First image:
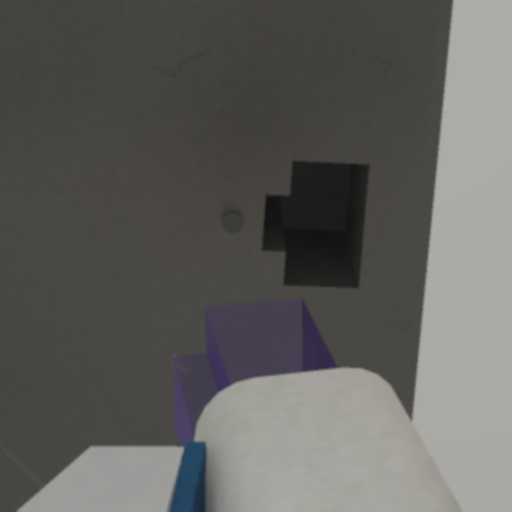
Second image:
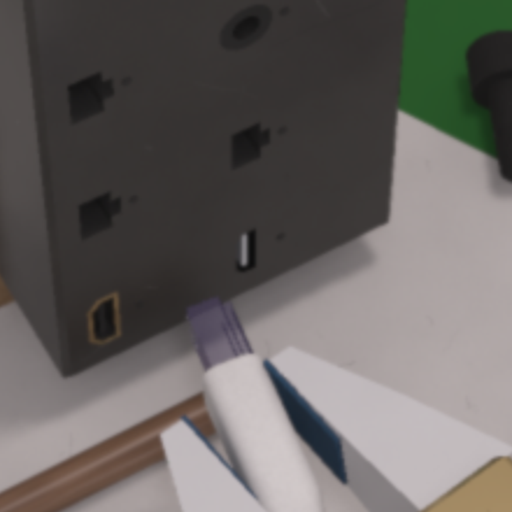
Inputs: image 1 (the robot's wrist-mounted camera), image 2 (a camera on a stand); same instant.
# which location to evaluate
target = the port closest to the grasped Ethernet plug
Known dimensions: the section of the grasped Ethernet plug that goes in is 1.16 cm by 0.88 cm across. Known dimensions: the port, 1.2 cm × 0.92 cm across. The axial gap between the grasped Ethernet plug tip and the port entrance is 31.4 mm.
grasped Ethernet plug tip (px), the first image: [254, 380]
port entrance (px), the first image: [326, 225]
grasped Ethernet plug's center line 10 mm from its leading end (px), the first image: [281, 453]
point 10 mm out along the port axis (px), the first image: [334, 266]
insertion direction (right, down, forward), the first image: [-0.11, -0.21, 0.97]
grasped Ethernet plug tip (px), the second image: [204, 317]
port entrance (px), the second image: [95, 216]
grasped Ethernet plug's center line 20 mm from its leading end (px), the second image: [241, 401]
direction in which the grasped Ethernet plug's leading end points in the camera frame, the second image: [-0.38, -0.71, 0.60]
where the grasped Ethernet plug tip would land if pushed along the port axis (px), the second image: [127, 202]
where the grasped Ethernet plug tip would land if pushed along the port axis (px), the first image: [248, 220]
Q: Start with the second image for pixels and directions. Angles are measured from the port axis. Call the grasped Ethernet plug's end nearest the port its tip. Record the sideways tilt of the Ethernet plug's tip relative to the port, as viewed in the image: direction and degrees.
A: Right, 8°
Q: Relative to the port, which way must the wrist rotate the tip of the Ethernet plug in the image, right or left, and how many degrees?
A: Left, 8 degrees
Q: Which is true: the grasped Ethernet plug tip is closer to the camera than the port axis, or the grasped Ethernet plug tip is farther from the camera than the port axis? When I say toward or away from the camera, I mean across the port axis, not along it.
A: farther
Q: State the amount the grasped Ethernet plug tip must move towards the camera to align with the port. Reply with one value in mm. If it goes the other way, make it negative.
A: 2.2
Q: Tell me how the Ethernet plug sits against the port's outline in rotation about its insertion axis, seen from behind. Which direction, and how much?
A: Counterclockwise, 4 degrees
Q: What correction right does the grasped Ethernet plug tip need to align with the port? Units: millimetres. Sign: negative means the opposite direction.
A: -6.7
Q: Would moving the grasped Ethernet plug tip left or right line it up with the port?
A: left
